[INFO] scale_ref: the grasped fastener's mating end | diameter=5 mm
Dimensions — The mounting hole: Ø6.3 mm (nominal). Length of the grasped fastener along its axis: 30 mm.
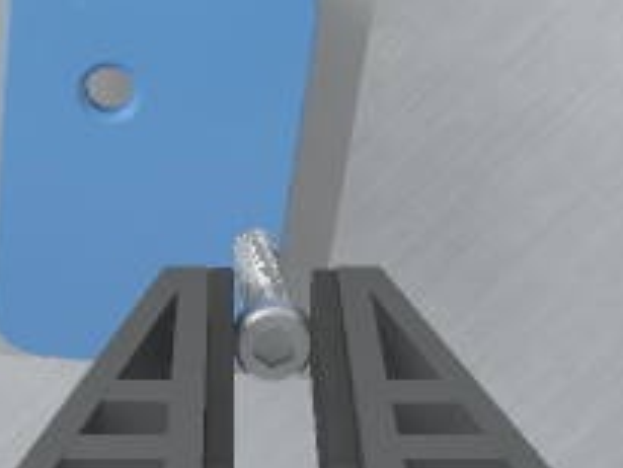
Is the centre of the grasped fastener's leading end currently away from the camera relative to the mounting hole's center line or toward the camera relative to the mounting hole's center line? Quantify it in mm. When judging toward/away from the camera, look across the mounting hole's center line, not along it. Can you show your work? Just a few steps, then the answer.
Leading end at [254, 247], mounting hole at [109, 93]
Gap along the axis ≈ 23.4 mm
Pushed straight in, it lands at [241, 174]
Its miss has a component of 87.5 px away from the camera
Scale that way ≈ 7.1 px/mm
Offset = 87.5 / 7.1 = 12.3 mm
Final answer: away, 12.3 mm
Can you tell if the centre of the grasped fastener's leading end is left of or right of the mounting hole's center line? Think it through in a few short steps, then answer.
Leading end at [254, 247], mounting hole at [109, 93]
Gap along the axis ≈ 23.4 mm
Pushed straight in, it lands at [241, 174]
Its miss has a component of 127.8 px right
Scale that way ≈ 7.55 px/mm
Offset = 127.8 / 7.55 = 16.9 mm
Final answer: right
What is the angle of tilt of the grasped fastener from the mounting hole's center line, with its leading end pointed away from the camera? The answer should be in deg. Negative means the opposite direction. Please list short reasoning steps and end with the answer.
If it were straight, the grasped fastener would be seen about 25° from end-on
It's seen about 19° from end-on
Its tail end leans 25 - 19 = 6° toward the camera, so its leading end points away from the camera
Final answer: 6
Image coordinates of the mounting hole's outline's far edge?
[111, 116]
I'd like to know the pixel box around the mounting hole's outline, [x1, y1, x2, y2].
[85, 70, 133, 116]
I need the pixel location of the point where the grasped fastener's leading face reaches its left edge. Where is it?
[233, 248]
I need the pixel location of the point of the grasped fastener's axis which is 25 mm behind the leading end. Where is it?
[270, 329]
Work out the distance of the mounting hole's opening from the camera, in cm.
16.4 cm
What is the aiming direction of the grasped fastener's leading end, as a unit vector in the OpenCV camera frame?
[-0.07, -0.26, 0.96]
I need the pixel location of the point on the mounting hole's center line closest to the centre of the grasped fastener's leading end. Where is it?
[102, 156]
